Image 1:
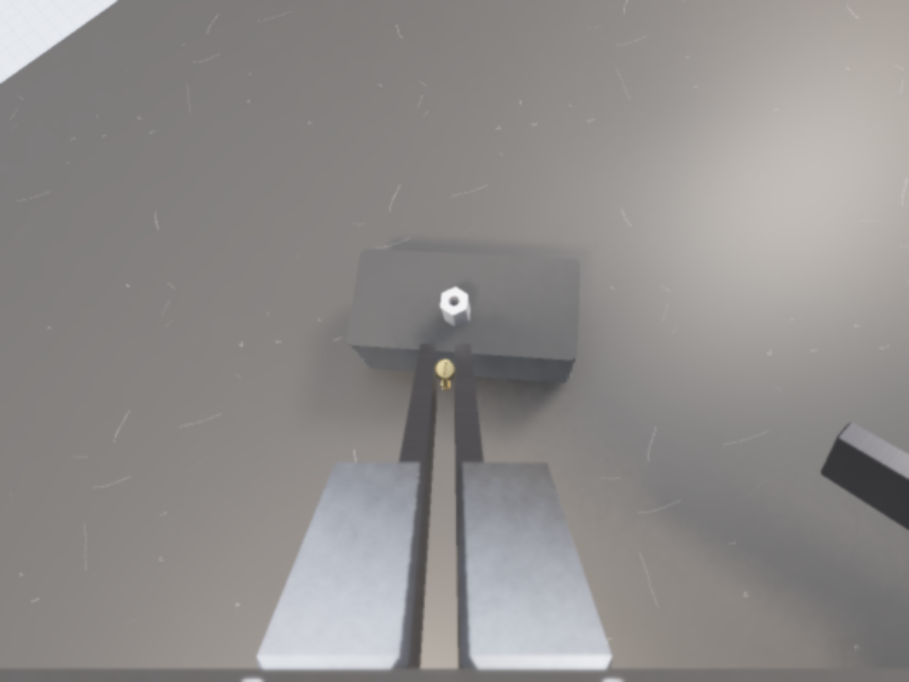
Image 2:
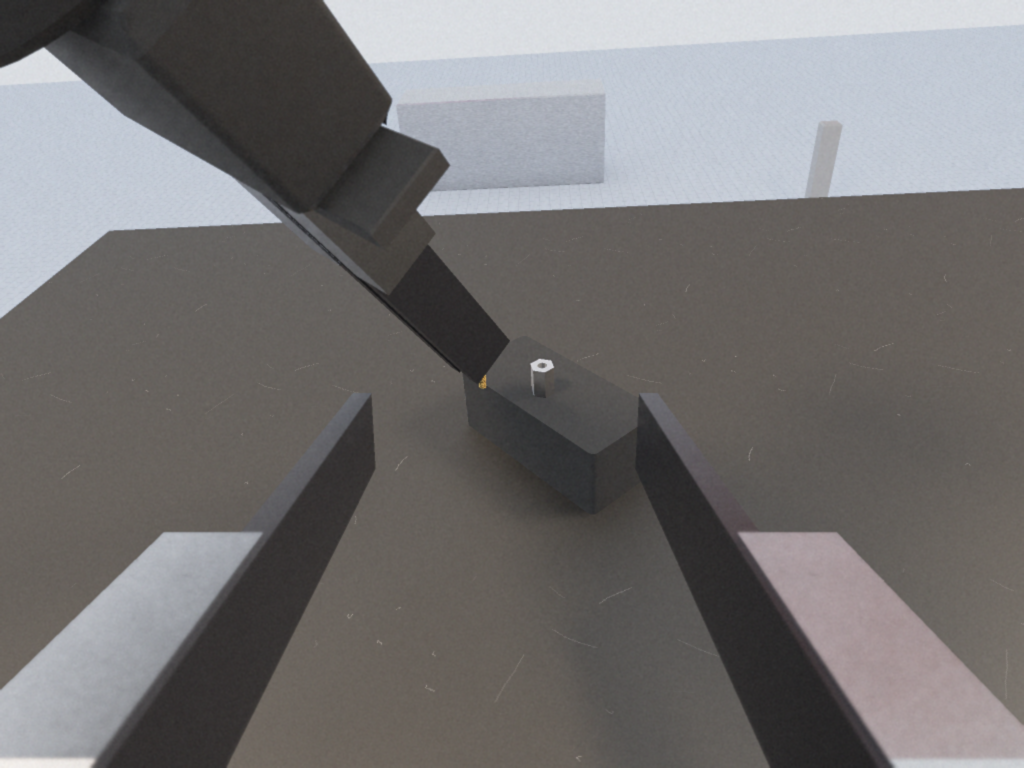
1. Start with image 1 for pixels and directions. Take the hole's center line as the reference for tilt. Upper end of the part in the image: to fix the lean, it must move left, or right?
left
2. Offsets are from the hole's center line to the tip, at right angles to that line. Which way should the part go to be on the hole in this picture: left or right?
right
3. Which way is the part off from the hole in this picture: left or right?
left
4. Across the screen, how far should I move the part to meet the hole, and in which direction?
12 mm to the right
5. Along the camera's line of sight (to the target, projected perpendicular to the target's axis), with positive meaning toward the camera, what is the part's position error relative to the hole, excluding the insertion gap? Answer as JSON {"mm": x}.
{"mm": 31}
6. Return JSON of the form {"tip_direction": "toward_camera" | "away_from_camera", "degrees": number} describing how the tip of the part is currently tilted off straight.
{"tip_direction": "away_from_camera", "degrees": 4}
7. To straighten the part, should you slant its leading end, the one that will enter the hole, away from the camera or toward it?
toward
